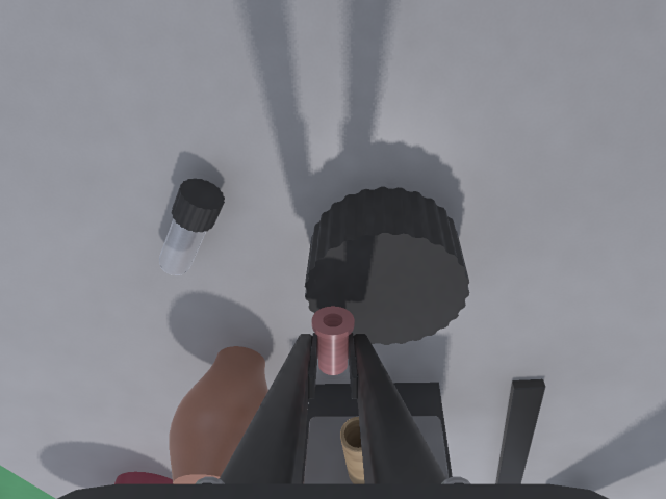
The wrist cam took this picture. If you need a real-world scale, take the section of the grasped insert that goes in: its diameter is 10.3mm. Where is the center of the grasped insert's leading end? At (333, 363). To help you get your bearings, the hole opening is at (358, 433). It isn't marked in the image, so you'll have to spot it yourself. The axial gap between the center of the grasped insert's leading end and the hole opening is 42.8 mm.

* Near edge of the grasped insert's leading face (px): (335, 375)
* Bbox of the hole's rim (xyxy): [344, 419, 372, 447]
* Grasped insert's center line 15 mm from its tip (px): (333, 332)
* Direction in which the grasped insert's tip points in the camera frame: [0.00, 0.84, 0.54]
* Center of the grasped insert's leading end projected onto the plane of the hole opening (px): (344, 423)
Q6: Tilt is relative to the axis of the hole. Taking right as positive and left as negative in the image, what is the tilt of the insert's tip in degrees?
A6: -7.5°
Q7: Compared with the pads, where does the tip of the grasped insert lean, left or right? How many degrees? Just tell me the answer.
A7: 0.0°
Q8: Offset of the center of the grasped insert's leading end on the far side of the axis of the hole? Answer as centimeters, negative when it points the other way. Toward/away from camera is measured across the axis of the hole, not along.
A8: +0.53
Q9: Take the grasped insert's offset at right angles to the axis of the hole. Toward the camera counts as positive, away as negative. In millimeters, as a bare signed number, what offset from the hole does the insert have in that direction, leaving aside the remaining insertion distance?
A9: -5.3
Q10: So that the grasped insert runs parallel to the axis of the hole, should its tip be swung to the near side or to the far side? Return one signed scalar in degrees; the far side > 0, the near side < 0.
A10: +7.9
